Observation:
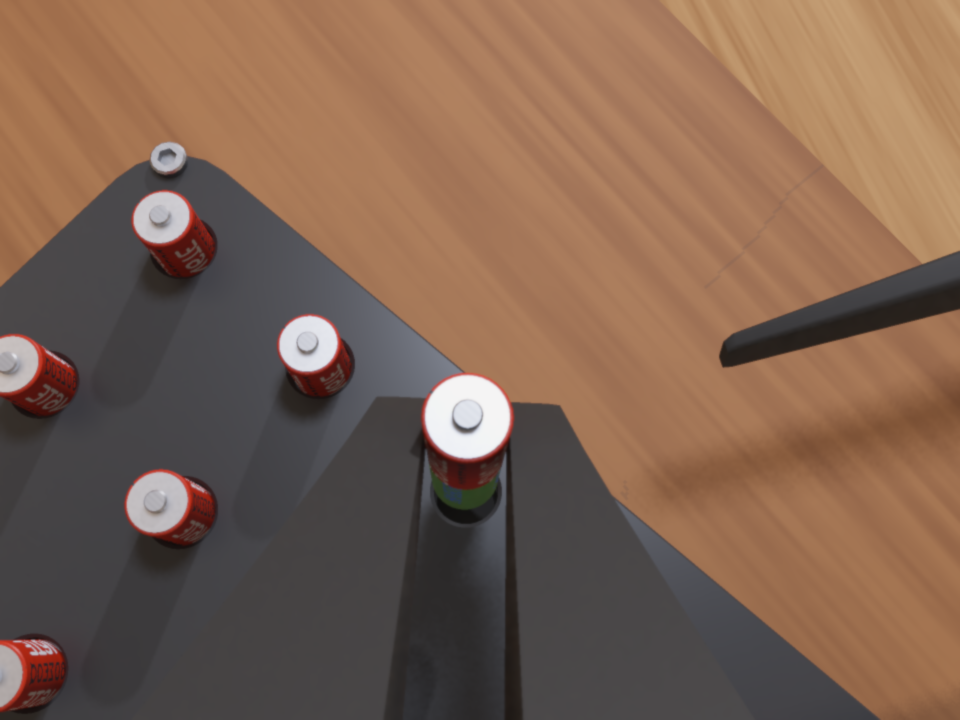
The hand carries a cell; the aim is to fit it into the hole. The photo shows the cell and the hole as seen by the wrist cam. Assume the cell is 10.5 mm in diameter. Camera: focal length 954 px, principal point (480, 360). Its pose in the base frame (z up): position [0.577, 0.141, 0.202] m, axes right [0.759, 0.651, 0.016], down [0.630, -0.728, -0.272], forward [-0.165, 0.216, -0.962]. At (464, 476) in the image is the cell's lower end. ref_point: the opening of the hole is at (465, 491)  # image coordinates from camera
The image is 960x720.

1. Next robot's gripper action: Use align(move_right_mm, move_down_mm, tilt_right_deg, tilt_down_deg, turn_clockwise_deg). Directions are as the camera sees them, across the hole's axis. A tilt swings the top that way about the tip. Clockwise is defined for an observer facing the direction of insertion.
align(0.2, 0.2, 0, 0, 0)

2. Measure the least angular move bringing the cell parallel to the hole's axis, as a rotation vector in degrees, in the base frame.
[0, 0, 0]

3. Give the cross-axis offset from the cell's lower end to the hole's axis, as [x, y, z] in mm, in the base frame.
[0.3, 0.0, 0.0]

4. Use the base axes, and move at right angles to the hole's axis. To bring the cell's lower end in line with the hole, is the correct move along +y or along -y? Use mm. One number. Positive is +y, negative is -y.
0.0

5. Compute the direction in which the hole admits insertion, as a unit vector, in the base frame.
[0.00, 0.00, -1.00]

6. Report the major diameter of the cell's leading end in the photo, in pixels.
64

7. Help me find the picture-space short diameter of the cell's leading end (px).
63

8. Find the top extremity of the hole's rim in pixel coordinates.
(466, 459)

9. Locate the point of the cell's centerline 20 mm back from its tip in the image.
(465, 453)

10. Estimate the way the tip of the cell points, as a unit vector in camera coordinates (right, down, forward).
[-0.02, 0.27, 0.96]

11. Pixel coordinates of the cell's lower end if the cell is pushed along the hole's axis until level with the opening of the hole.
(464, 490)

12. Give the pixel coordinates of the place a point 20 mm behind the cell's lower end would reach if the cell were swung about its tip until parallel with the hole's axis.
(464, 454)
